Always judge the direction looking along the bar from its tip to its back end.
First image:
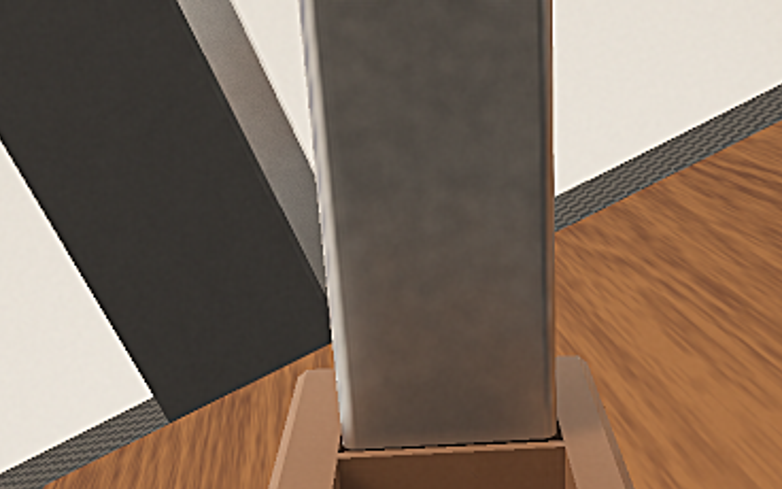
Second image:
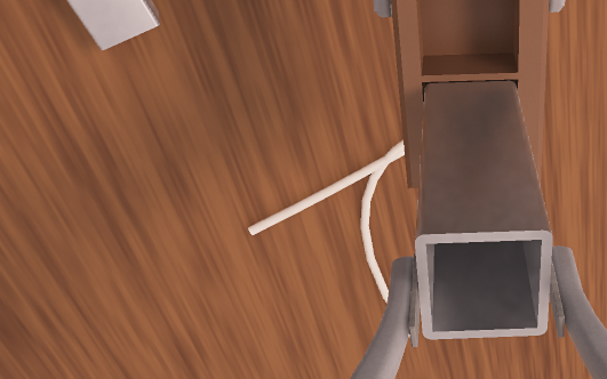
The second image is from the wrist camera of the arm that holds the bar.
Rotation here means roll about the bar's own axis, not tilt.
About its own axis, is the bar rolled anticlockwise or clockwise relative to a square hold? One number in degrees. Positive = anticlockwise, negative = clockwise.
3

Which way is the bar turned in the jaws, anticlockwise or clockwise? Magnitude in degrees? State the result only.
3° anticlockwise
